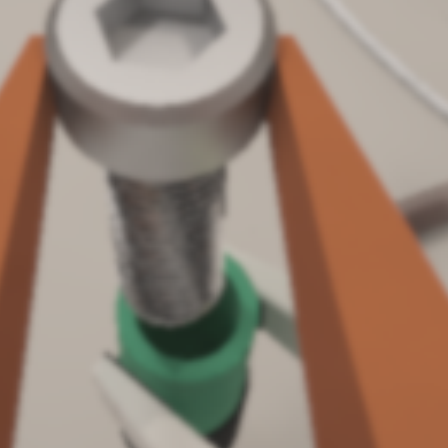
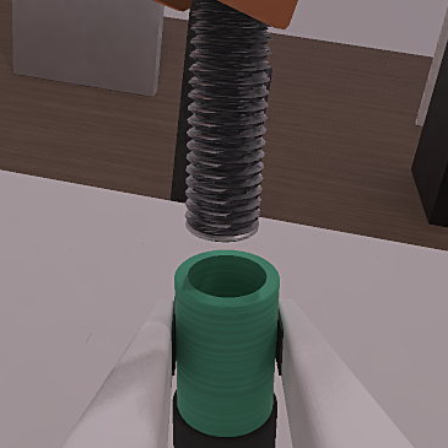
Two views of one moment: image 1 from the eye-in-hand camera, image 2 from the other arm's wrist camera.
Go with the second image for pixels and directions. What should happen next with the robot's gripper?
Swing the grasped workpiece's back end 4° closer to the camera, pivoting on its tip. Move the grasped workpiece 1.6 mm right and 3.4 mm closer to the camera. Then push it straight in.
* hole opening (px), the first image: (187, 307)
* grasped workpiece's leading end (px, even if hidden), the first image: (170, 277)
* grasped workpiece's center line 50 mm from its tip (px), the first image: (164, 128)
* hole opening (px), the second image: (227, 275)
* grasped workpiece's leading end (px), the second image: (221, 227)
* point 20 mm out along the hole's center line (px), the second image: (228, 208)
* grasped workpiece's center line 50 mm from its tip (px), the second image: (231, 34)
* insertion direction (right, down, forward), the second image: [0.00, 0.91, 0.42]
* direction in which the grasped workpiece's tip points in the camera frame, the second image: [-0.04, 0.94, 0.35]
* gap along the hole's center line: 12.6 mm
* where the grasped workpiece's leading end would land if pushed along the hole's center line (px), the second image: (221, 268)
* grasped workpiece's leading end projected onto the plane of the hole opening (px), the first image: (169, 301)
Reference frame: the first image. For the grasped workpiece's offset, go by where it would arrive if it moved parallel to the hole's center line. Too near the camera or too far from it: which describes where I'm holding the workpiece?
Too far from it.
